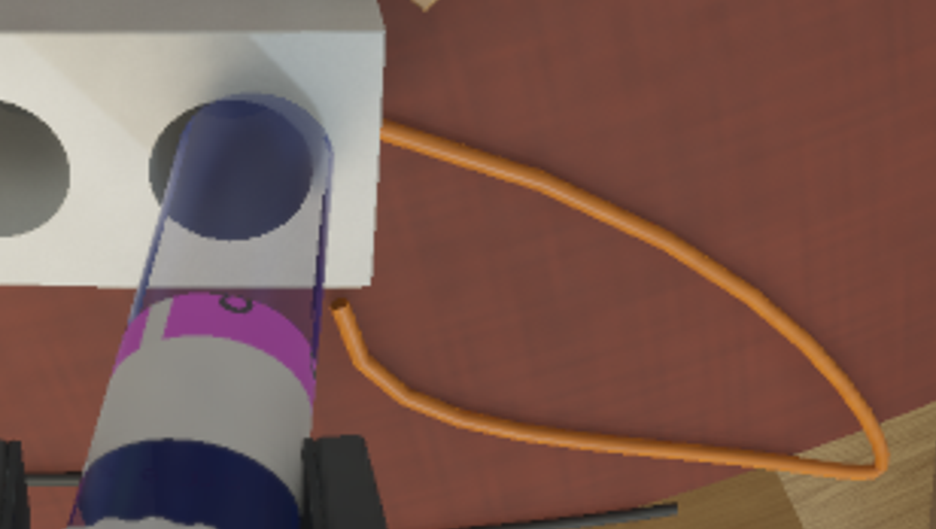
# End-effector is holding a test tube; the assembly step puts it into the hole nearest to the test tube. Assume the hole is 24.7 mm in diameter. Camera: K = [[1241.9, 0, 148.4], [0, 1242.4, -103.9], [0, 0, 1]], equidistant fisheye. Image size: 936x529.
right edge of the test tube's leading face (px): x=326, y=159
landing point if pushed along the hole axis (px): x=256, y=151
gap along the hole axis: 1 mm
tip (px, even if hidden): x=256, y=156
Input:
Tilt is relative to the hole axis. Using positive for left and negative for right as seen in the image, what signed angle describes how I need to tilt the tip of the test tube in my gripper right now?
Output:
6°
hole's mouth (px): x=230, y=172
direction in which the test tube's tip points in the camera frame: [0.17, -0.36, 0.92]
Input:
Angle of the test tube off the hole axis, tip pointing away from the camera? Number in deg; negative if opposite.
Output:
-4
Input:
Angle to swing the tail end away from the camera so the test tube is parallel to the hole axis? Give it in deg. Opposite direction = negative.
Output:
-4
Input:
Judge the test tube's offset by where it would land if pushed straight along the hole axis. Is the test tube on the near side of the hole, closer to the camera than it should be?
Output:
Yes
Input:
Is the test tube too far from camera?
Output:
No
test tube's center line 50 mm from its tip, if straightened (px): x=260, y=370
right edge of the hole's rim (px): x=312, y=171
